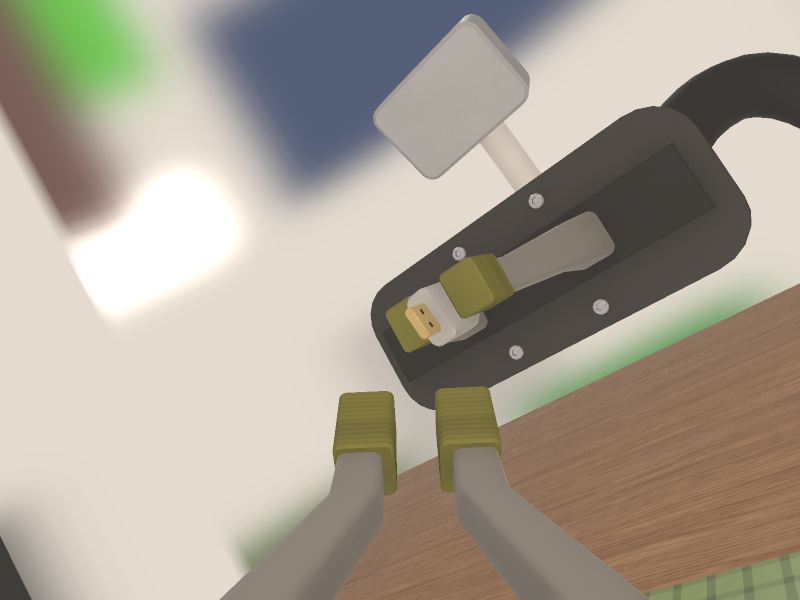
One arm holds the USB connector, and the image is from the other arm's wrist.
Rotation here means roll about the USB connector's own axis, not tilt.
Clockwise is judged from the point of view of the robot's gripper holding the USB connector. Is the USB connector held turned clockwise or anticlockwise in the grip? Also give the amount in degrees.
Clockwise, 5°

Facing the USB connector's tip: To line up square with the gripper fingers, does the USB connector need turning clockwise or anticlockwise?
Clockwise

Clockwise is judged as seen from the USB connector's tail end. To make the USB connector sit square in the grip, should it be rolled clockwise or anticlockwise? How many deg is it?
Anticlockwise, 5°

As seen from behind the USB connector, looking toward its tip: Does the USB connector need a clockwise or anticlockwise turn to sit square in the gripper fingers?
Anticlockwise

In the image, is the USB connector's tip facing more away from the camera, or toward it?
Toward
